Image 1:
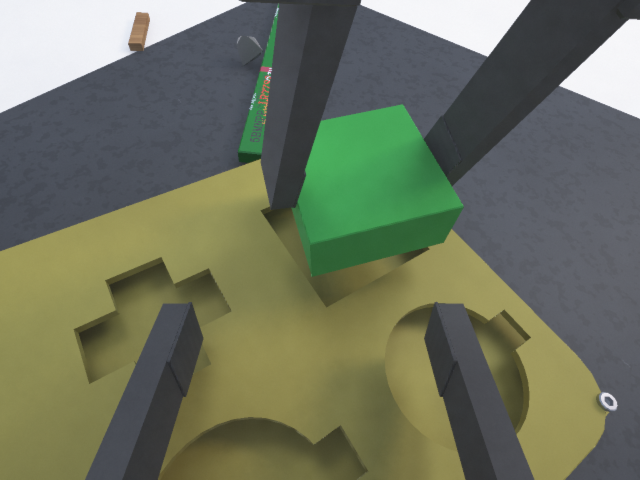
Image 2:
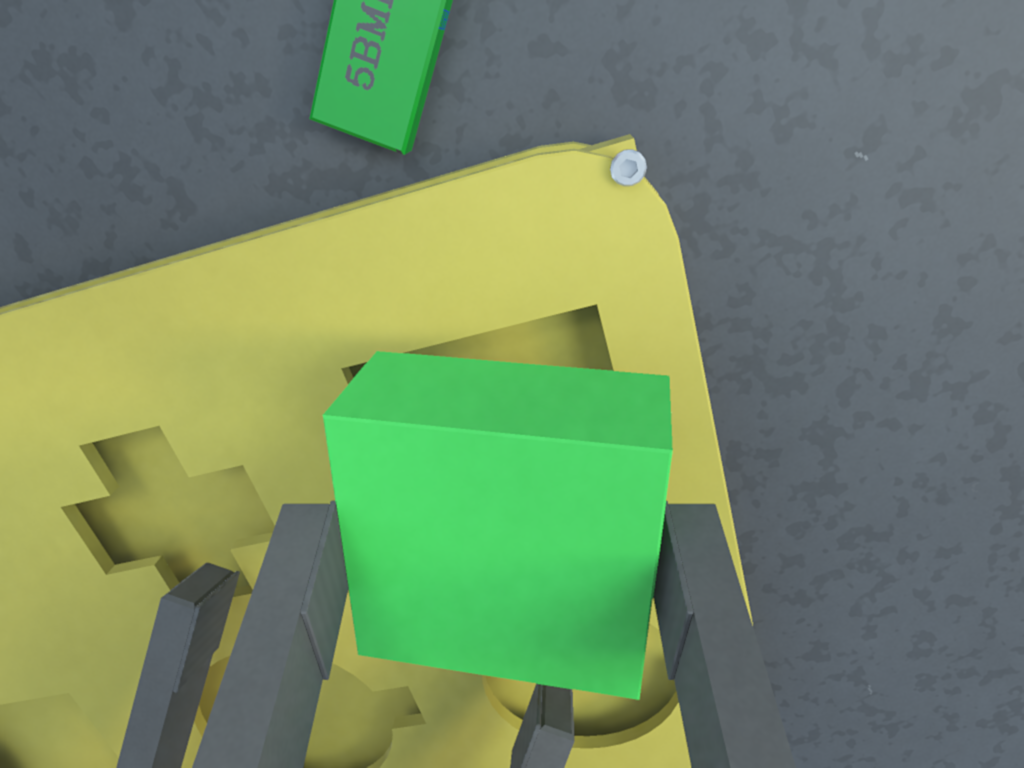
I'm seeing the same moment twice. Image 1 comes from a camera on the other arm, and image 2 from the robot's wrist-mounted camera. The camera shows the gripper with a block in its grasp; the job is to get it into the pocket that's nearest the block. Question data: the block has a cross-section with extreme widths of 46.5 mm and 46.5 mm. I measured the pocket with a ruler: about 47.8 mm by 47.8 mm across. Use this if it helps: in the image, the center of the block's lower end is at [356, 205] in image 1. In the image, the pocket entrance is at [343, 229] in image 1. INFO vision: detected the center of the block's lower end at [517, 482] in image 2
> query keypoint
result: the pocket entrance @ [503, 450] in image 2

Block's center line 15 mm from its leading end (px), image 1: [360, 178]
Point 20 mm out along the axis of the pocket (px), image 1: [352, 195]
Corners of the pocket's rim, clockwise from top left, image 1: [260, 210], [357, 170], [429, 249], [326, 307]
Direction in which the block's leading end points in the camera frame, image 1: [0.01, 0.51, 0.86]
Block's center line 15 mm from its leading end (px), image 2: [500, 539]
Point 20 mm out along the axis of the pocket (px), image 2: [493, 513]
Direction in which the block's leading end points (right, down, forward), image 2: [0.18, -0.46, 0.87]
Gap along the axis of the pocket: 12.4 mm
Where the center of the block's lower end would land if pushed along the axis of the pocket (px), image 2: [521, 446]
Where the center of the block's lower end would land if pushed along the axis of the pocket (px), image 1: [351, 225]
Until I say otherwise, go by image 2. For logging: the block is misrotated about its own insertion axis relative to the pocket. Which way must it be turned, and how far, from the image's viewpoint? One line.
counterclockwise 17 degrees
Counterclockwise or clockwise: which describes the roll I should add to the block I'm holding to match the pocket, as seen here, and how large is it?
Counterclockwise, 17°.
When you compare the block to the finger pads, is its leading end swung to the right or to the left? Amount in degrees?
10° right
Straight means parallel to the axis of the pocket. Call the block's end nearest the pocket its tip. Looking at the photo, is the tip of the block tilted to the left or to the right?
To the right.
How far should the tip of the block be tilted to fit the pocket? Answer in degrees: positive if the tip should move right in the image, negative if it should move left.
-6°
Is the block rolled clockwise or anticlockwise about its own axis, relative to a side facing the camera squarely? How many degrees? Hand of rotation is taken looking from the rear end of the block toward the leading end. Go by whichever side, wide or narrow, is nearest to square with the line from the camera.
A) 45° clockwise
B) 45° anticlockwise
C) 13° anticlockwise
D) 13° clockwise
C
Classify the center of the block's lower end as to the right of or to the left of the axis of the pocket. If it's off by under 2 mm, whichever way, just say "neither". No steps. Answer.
Right
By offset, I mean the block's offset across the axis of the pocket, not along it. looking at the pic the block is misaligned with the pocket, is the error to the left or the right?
to the right
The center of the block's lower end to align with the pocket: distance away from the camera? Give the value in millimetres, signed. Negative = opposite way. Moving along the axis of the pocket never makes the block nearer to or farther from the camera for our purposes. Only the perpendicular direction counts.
1.5
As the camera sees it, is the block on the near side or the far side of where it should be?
the near side
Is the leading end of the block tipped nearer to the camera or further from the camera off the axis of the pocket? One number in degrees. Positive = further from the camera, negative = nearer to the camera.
-3
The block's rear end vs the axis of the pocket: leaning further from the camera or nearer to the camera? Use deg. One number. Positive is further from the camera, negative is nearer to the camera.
3
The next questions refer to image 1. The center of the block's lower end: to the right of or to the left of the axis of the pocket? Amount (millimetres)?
2.5 mm right
